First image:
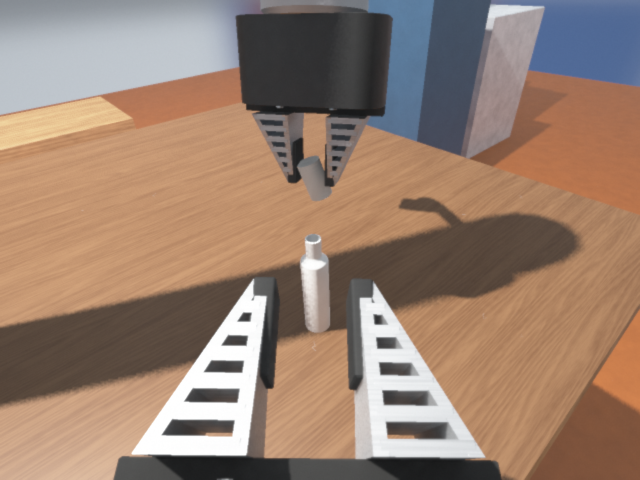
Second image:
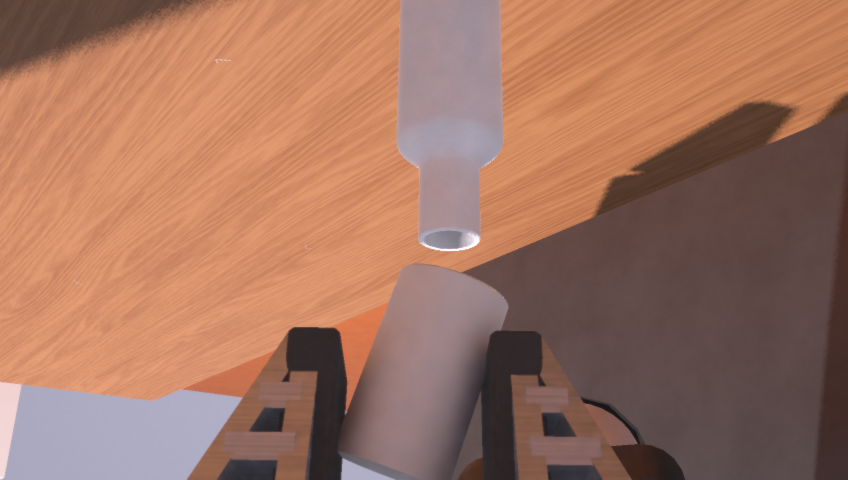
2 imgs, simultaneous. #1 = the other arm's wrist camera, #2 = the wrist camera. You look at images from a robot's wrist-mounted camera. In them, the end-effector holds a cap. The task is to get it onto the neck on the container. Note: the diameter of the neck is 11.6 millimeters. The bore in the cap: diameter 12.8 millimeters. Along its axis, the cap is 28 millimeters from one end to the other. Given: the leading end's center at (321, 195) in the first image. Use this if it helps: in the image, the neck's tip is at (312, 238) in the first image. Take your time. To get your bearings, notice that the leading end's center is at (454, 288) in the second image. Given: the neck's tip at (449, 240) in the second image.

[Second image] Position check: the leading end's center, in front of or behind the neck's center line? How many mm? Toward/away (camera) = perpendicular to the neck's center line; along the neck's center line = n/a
in front, 28.6 mm
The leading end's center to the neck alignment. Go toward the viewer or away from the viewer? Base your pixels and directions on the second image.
away
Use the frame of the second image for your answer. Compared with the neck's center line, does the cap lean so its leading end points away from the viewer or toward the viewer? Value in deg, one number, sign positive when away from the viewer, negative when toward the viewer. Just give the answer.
0
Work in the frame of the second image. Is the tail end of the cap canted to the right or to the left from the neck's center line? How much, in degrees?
left, 19 degrees
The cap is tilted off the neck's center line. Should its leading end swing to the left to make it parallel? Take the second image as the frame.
yes
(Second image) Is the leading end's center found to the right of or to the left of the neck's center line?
right
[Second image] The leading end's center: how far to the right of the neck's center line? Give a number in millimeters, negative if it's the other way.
0.9
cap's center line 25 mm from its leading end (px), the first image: (309, 164)
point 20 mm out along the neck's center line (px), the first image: (311, 214)
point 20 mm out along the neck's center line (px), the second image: (448, 345)
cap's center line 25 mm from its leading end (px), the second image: (395, 453)
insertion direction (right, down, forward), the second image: [0.01, -0.93, 0.36]
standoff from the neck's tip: 18.7 mm
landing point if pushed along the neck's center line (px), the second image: (455, 172)
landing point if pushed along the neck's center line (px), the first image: (322, 216)
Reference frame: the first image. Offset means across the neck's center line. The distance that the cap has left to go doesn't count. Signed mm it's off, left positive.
-7.7 mm
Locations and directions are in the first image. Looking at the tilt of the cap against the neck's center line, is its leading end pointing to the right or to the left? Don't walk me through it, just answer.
right
